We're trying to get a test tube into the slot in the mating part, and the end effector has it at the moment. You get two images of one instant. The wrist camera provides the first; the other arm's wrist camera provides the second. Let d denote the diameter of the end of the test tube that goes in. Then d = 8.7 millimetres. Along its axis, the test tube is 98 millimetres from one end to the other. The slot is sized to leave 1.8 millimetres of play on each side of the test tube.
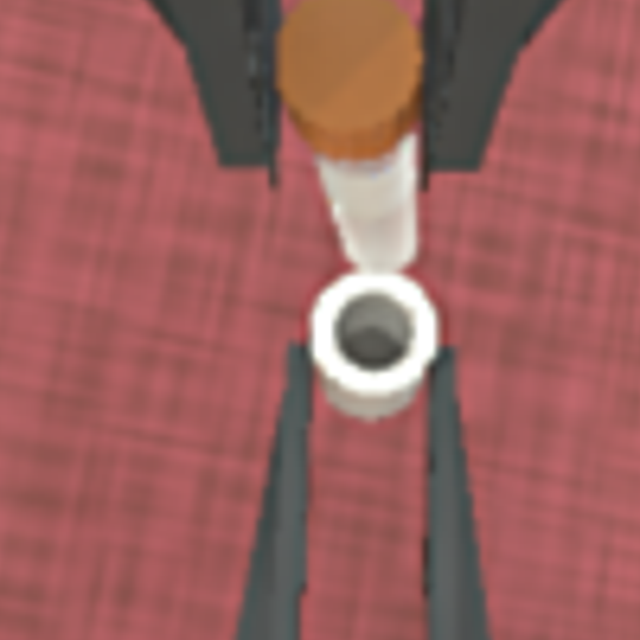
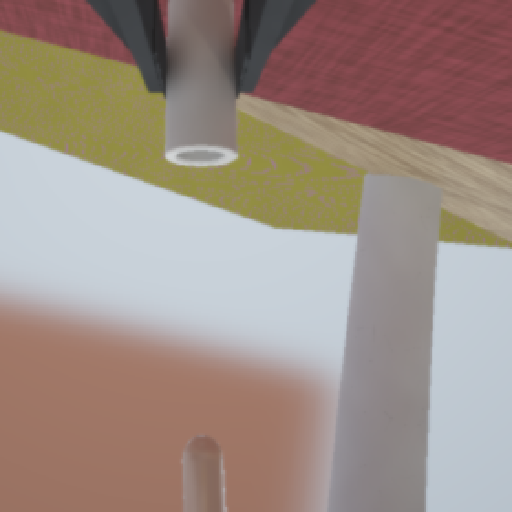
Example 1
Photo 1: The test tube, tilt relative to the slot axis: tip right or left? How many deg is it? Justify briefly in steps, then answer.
Tip at [381, 243]
50 mm back along its center line: [368, 172]
If it were straight, that would be at [391, 156]
The difference has a component of 23.4 px left
At about 10.53 px/mm, that's 23.4 / 10.53 = 2.2 mm
Its tail end leans asin(2.2 / 50) = 3° that way, so its tip points right
Answer: right, 3°
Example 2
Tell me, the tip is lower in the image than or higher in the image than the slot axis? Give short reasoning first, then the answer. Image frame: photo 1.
Tip at [381, 243], slot at [373, 331]
Gap along the axis ≈ 60.9 mm
Pushed straight in, it lands at [373, 311]
Its miss has a component of 20.3 px toward the top of the picture
Scale that way ≈ 6.72 px/mm
Offset = 20.3 / 6.72 = 3.0 mm
Answer: higher
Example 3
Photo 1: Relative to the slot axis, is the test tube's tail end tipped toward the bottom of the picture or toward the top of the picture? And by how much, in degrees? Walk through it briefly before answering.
Tip at [381, 243]
50 mm back along its center line: [368, 172]
If it were straight, that would be at [391, 156]
The difference has a component of 15.1 px toward the bottom of the picture
At about 10.32 px/mm, that's 15.1 / 10.32 = 1.5 mm
Its tail end leans asin(1.5 / 50) = 2° that way, so its tip points toward the top of the picture
Answer: down, 2°
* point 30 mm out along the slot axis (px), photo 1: [377, 304]
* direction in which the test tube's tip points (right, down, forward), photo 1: [0.02, 0.16, 0.99]
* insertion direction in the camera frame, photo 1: [-0.02, 0.19, 0.98]
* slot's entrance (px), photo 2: [201, 157]
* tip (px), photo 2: [201, 435]
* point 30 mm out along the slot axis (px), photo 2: [201, 283]
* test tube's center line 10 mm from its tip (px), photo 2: [203, 491]
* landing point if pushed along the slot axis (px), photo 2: [201, 160]
